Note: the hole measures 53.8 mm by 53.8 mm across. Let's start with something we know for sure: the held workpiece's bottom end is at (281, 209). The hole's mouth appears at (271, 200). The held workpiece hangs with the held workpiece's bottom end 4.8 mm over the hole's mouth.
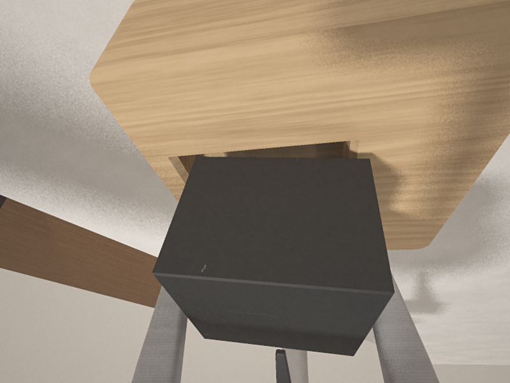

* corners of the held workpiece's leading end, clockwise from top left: (196, 155), (369, 157), (345, 249), (224, 242)
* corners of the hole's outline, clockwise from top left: (176, 160), (351, 145), (341, 229), (222, 234)
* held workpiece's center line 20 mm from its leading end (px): (277, 259)
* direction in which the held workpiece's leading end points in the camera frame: [0.13, -0.75, 0.65]
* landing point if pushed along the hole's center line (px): (281, 198)

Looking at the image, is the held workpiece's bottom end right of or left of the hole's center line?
right

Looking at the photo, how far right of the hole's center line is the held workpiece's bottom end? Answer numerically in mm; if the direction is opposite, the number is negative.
+3.8

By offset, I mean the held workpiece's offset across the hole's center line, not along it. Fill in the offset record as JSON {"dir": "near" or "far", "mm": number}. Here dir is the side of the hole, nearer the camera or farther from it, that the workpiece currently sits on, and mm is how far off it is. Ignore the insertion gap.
{"dir": "near", "mm": 1.8}

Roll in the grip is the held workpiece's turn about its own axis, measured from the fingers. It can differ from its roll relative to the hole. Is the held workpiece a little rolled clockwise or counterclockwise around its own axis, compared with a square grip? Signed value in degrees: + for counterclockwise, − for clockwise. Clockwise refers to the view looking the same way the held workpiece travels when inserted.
+1

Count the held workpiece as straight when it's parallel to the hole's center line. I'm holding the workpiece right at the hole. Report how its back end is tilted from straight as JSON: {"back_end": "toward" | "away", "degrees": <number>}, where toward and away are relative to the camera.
{"back_end": "toward", "degrees": 7}

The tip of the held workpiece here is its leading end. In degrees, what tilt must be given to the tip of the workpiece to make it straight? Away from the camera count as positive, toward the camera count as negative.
-7°

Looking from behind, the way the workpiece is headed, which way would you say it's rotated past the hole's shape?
Clockwise.

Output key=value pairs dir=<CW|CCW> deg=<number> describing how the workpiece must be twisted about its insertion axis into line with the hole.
dir=CCW deg=5

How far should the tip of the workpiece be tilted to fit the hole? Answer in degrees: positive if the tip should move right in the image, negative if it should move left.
-4°

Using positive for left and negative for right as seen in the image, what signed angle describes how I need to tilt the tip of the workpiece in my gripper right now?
4°

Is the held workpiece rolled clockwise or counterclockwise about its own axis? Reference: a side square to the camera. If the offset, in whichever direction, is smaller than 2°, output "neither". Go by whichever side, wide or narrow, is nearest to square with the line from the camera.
counterclockwise
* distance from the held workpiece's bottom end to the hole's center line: 4.2 mm
